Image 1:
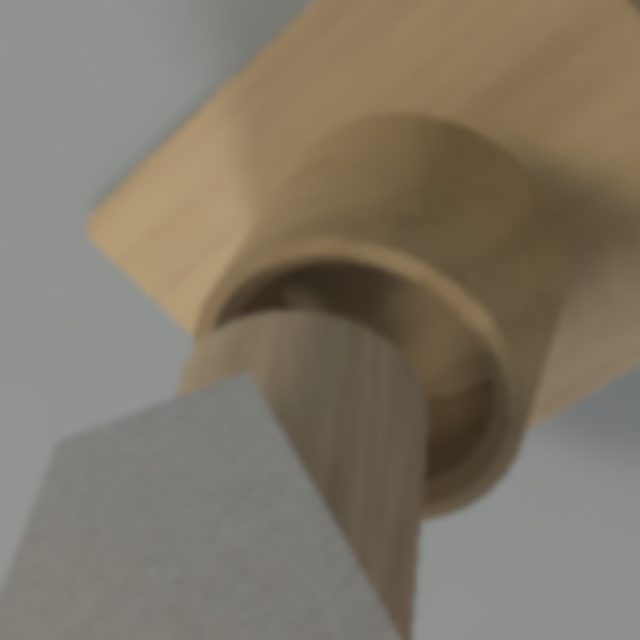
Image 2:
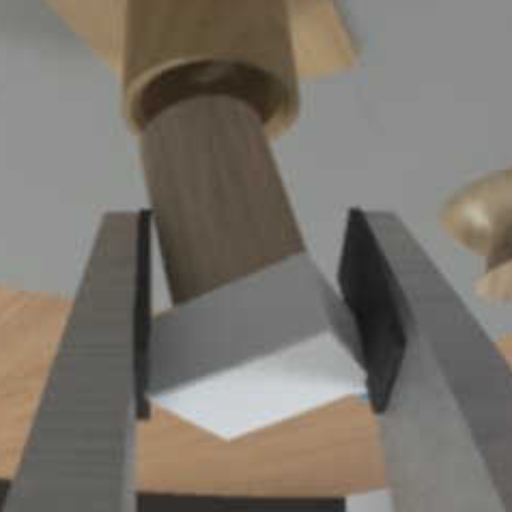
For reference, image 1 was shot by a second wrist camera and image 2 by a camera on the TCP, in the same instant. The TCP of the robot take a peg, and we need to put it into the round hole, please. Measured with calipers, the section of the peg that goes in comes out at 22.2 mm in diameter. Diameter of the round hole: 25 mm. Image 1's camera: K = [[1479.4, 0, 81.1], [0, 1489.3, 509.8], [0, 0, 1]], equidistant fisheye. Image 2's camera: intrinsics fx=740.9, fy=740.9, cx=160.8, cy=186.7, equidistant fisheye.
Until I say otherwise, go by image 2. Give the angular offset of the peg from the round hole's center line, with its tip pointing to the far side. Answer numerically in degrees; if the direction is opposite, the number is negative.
8

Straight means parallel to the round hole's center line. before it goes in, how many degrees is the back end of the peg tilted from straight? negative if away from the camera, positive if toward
+8°

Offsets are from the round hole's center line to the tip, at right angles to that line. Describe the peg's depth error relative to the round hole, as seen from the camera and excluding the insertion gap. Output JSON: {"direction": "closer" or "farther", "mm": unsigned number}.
{"direction": "farther", "mm": 3}

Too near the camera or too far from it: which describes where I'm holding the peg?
Too far from it.

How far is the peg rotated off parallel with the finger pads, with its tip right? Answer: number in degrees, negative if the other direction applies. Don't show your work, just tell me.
-10

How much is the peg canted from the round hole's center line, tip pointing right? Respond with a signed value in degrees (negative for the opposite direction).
-11

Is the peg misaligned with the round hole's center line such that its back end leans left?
no
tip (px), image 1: (302, 405)
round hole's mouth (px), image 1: (355, 389)
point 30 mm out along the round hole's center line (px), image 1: (243, 625)
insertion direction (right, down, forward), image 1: [0.41, -0.65, 0.64]
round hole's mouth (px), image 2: (211, 110)
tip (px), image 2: (200, 141)
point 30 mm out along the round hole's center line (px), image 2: (217, 269)
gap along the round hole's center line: 4 mm
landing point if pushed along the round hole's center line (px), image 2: (200, 121)
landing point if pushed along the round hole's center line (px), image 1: (316, 377)
